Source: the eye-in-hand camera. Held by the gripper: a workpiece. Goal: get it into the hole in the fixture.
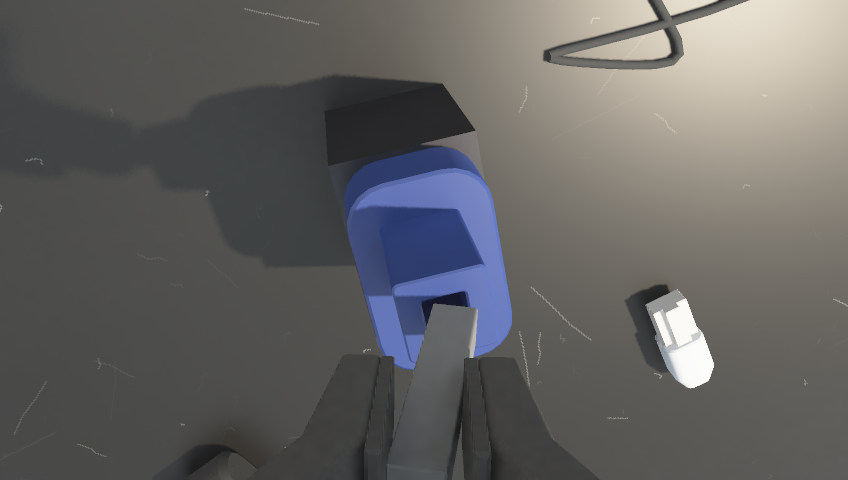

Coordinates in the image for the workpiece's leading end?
x=454, y=324

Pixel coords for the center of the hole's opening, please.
x=447, y=316

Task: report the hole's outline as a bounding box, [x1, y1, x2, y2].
[420, 291, 472, 339]

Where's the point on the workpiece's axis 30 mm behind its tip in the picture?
x=428, y=434

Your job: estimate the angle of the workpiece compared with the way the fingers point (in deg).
13.8°

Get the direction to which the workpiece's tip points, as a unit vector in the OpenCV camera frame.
[0.16, -0.43, 0.89]

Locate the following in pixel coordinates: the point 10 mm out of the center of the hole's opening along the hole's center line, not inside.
x=457, y=346

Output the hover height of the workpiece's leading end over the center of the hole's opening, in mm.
3.1 mm

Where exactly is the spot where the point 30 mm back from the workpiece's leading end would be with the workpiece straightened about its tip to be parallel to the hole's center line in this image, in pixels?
x=491, y=435

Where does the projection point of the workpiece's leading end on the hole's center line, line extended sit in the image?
x=450, y=325

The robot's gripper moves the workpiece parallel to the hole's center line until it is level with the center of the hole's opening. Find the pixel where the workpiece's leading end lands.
x=451, y=315

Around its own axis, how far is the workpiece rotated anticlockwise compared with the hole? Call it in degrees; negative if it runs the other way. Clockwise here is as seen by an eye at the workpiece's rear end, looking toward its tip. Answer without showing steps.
-12.9

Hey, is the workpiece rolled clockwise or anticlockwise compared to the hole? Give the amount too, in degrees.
Clockwise, 12.9°

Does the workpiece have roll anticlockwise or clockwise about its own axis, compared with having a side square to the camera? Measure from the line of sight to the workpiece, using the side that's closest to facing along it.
Anticlockwise

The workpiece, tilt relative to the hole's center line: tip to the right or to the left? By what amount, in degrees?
Right, 16.5°

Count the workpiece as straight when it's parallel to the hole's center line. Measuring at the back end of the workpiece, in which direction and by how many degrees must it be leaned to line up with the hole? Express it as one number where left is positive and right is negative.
-16.5°

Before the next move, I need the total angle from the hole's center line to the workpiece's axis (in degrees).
17.2°
